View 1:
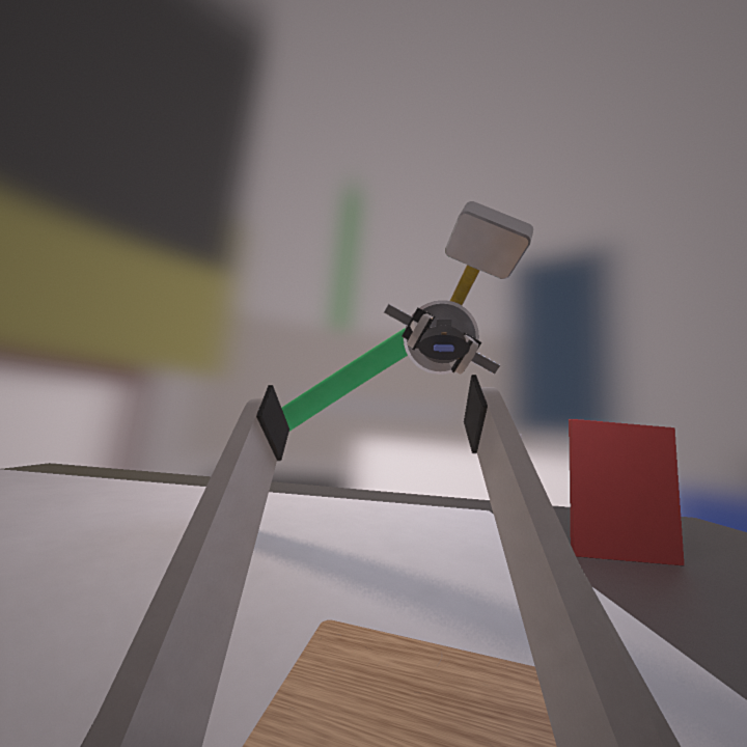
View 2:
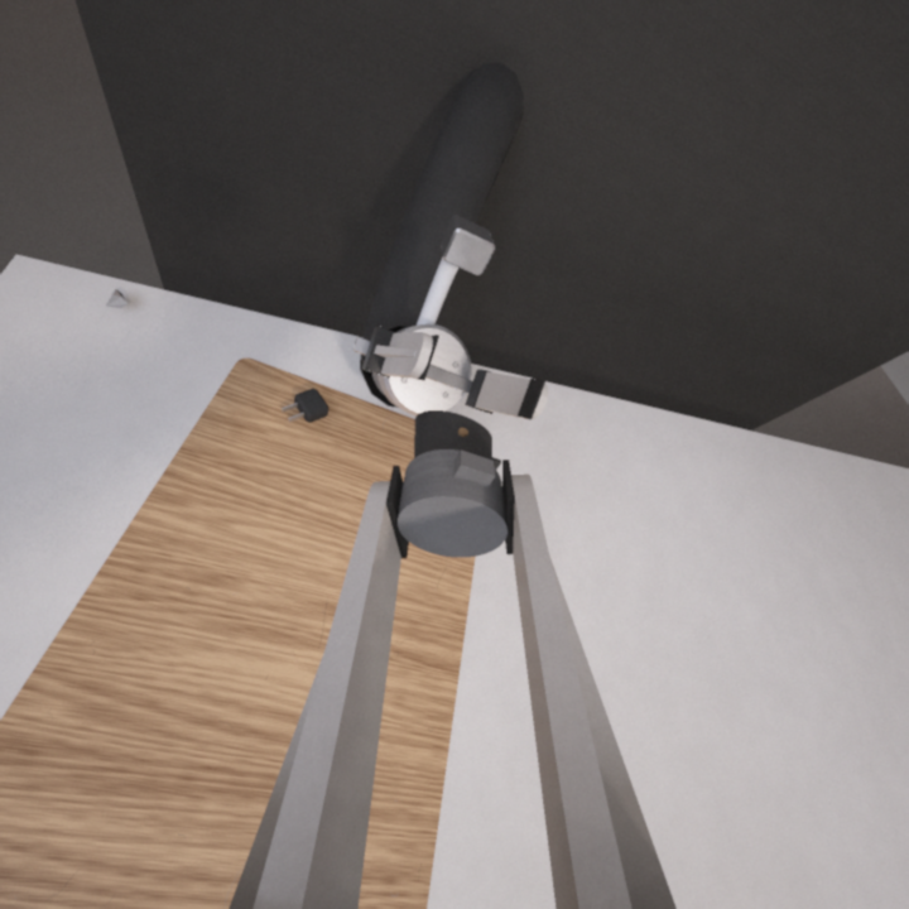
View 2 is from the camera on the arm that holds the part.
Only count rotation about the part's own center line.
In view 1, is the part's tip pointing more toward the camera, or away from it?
toward

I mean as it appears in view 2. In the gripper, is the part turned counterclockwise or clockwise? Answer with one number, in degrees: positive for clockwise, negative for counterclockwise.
27
